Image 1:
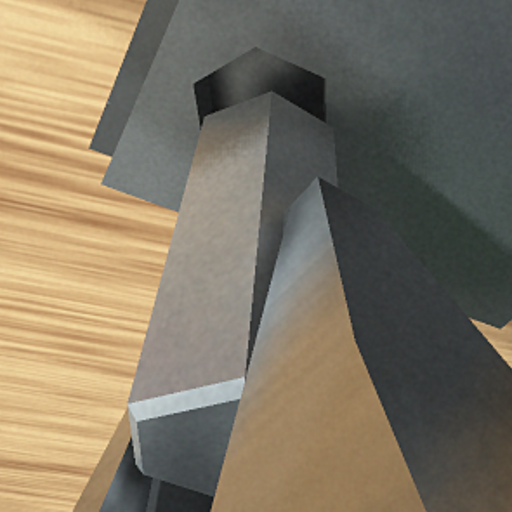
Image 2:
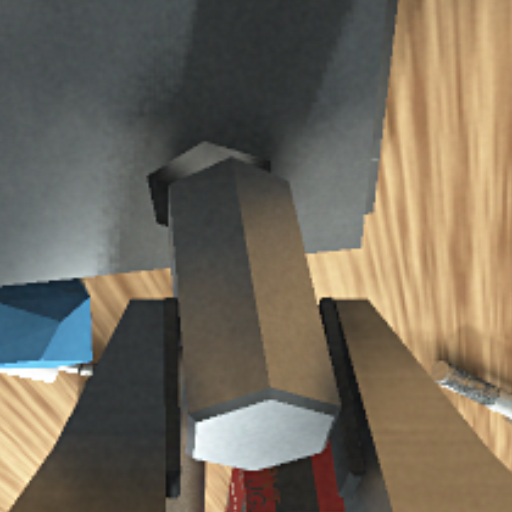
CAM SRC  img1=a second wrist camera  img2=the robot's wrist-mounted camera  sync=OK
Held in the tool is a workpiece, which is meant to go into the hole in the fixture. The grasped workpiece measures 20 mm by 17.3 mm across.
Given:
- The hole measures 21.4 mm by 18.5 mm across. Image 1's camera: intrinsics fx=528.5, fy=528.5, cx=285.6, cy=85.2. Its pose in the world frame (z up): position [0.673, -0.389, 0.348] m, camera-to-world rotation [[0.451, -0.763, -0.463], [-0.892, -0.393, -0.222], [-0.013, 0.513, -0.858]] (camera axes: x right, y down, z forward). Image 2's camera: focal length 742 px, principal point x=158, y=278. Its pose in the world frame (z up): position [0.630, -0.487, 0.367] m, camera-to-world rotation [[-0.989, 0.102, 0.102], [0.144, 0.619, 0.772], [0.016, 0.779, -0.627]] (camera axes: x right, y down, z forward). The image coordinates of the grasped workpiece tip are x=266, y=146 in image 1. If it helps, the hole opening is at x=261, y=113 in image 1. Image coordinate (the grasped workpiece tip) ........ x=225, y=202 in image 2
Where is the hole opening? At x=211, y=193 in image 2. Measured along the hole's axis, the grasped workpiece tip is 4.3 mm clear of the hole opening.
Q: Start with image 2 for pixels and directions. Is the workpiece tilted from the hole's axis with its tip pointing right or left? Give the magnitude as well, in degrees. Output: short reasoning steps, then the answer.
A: Tip at x=225, y=202
30 mm back along its center line: x=251, y=375
If it were straight, that would be at x=243, y=376
The difference has a component of 8.6 px right
At about 8.14 px/mm, that's 8.6 / 8.14 = 1.1 mm
Its tail end leans asin(1.1 / 30) = 2° that way, so its tip points left
So: left, 2°
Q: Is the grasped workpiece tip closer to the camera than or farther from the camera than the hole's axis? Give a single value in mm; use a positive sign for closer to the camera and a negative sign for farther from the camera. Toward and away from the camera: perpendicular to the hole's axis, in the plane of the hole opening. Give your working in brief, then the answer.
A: Image 2: tip at x=225, y=202, hole at x=211, y=193
Image 1: tip at x=266, y=146, hole at x=261, y=113
Let g be the gap along the axis, d the offset away from image 2's camera, and s the offset to the right in image 2
s ≈ 2.1 mm
In image 2 it looks 1.5 mm out along the axis: 0.71 g + 0.71 d - 0.01 s = 1.5
In image 1 it looks 1.2 mm across the axis (right is positive): -0.93 d - 0.37 s = 1.2
Solving: g = 4.3 mm, d = -2.1 mm
So: +2.1
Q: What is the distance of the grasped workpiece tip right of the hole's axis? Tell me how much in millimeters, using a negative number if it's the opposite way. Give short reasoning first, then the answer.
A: Tip at x=225, y=202, hole at x=211, y=193
Gap along the axis ≈ 4.3 mm
Pushed straight in, it lands at x=223, y=182
Its miss has a component of 13.5 px right
Scale that way ≈ 6.53 px/mm
Offset = 13.5 / 6.53 = 2.1 mm
So: +2.1
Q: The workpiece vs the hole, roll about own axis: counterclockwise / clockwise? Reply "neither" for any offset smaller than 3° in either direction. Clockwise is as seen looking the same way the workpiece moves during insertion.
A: clockwise
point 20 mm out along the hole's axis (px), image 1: x=252, y=212
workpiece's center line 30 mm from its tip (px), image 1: x=247, y=352
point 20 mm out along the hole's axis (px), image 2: x=219, y=296
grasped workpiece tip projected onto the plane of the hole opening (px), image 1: x=268, y=128
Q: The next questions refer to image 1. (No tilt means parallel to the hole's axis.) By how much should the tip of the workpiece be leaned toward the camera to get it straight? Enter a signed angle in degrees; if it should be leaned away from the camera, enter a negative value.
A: -2°
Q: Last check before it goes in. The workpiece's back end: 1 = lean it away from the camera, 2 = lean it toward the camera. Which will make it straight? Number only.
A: 2
